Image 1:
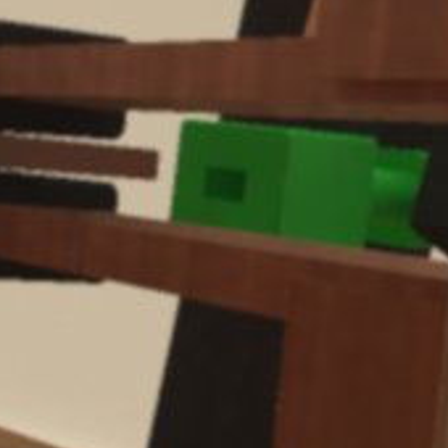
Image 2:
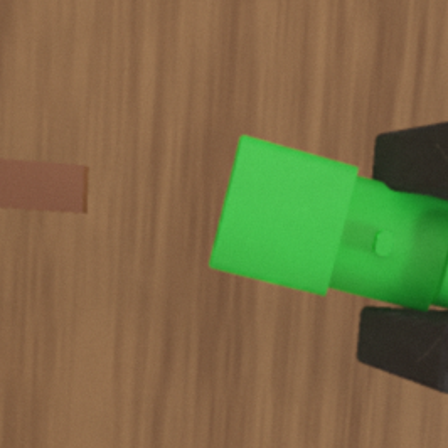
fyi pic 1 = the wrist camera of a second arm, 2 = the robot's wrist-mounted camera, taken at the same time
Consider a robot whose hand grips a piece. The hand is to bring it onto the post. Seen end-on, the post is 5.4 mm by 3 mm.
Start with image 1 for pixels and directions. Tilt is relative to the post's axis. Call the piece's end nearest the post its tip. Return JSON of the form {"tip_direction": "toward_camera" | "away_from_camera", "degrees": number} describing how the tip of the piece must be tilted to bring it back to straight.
{"tip_direction": "toward_camera", "degrees": 11}
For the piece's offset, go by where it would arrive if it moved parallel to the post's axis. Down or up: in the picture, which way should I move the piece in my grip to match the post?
up
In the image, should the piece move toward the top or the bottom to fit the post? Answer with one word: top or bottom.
top
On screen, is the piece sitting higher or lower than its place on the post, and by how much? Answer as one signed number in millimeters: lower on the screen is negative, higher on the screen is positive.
-1.4 mm
